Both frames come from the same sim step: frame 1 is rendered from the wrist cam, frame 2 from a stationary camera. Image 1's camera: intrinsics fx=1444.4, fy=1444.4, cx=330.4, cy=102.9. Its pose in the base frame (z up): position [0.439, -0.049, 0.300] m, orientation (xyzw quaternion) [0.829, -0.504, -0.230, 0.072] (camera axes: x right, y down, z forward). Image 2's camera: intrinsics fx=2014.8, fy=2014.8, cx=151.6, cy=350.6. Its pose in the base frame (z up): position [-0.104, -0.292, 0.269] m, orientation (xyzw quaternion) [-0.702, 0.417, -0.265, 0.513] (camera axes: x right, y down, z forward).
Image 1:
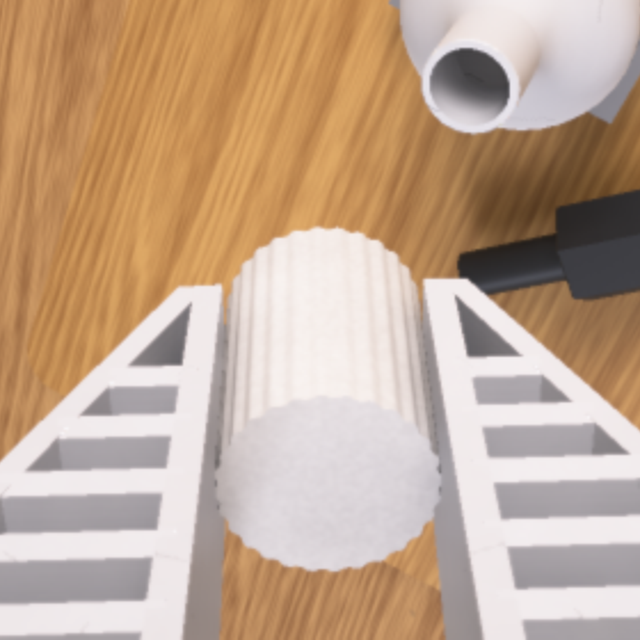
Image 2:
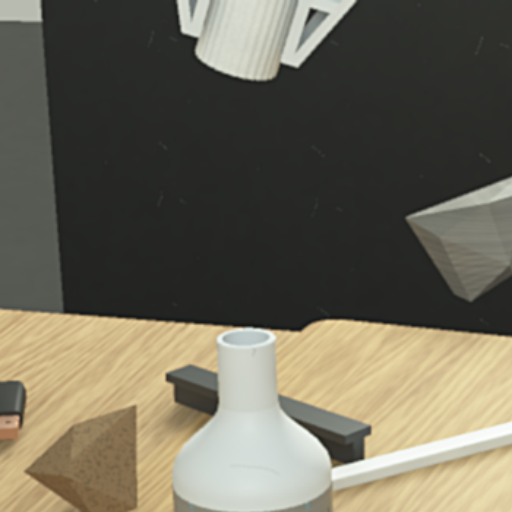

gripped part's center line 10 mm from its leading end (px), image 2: (246, 26)

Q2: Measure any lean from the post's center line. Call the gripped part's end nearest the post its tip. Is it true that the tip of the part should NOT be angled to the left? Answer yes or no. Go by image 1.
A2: yes
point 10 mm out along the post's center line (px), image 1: (454, 109)
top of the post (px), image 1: (469, 87)
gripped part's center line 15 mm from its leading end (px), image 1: (325, 393)
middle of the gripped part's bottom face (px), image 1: (323, 309)
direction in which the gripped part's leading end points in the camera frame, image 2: [-0.26, 0.86, 0.44]
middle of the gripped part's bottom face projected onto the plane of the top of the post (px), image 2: (247, 337)
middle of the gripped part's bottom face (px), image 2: (235, 62)

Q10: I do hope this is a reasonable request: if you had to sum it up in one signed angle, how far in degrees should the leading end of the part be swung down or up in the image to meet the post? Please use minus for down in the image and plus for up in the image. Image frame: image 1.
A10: -5°

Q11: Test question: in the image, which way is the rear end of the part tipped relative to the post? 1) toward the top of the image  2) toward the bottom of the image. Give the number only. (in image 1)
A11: 2
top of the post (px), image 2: (245, 337)
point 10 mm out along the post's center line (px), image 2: (244, 302)
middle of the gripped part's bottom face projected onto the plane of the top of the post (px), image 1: (472, 83)
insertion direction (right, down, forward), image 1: [0.31, -0.35, 0.88]

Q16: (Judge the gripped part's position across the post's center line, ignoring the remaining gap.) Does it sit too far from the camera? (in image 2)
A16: Yes.

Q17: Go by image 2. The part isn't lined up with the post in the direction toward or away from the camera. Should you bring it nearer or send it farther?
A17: Nearer
